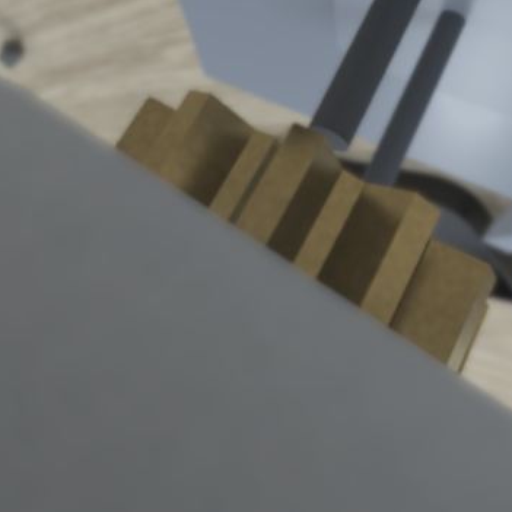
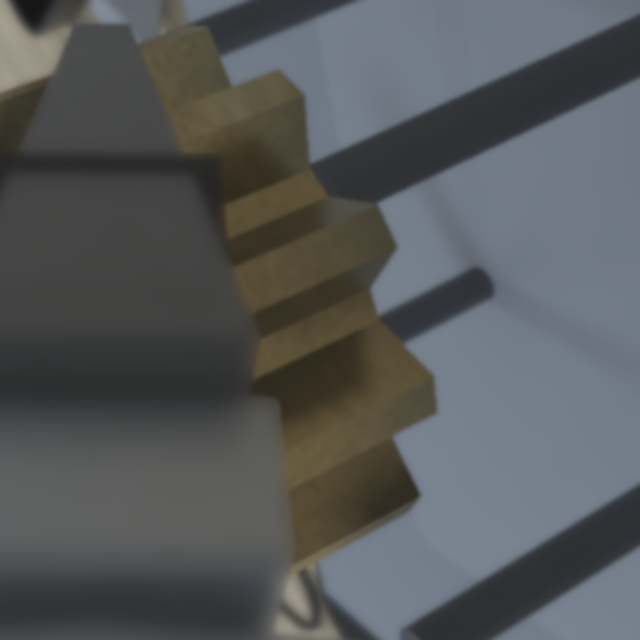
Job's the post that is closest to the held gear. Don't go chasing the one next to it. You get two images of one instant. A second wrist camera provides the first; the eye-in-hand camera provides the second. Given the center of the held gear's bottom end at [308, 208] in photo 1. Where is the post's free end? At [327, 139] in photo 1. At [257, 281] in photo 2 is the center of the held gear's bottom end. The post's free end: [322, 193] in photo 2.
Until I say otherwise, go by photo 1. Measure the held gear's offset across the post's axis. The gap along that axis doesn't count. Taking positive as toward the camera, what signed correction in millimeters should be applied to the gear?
-5.4 mm

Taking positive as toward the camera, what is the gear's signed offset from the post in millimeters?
+5.4 mm

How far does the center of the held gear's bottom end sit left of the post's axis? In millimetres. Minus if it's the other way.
-1.8

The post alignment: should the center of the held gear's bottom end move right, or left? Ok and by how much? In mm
left, 1.8 mm

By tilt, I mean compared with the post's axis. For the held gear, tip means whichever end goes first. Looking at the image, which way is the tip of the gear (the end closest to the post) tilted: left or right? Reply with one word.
right

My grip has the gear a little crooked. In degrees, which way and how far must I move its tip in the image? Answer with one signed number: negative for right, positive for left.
2.2°

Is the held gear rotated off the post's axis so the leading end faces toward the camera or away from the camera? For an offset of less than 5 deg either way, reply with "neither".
neither
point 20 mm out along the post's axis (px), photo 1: [262, 269]
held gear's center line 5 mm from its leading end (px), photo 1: [289, 242]
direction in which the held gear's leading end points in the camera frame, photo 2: [0.88, -0.36, 0.32]
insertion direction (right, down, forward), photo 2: [0.87, -0.39, 0.30]
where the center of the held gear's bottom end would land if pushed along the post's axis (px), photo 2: [358, 232]
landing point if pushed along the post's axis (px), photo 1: [346, 131]
